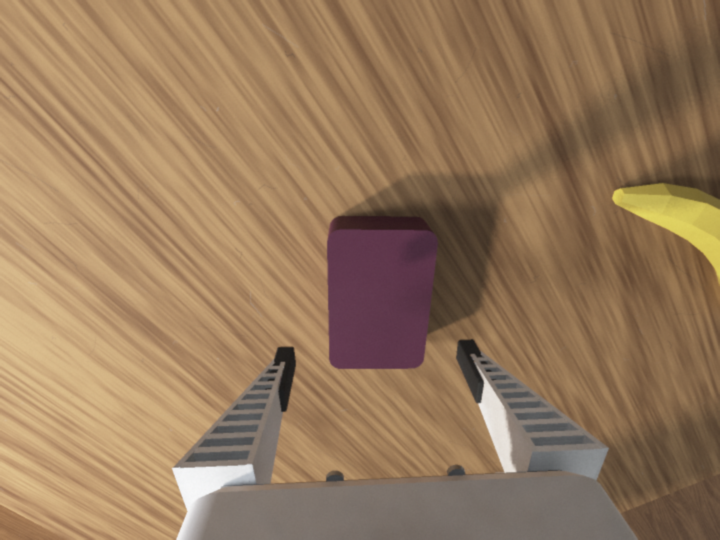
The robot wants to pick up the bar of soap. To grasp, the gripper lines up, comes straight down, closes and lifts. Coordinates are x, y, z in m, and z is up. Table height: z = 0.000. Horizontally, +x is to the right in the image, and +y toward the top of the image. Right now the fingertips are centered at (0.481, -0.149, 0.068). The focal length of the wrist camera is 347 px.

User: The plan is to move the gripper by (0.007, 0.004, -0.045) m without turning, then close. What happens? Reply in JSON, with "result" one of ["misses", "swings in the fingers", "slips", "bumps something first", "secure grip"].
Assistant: {"result": "secure grip"}

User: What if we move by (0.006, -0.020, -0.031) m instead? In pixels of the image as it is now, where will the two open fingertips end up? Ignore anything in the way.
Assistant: (315, 349) and (448, 344)

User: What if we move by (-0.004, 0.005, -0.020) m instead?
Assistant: (292, 324) and (439, 318)

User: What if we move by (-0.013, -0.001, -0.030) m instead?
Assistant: (278, 323) and (417, 318)

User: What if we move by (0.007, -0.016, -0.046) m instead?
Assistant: (318, 328) and (443, 323)

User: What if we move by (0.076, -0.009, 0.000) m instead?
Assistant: (449, 366) and (603, 360)

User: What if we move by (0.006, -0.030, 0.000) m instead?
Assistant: (311, 403) and (461, 396)

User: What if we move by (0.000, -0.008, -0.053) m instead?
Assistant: (307, 312) and (431, 307)

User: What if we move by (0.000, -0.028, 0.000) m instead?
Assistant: (299, 399) and (450, 392)
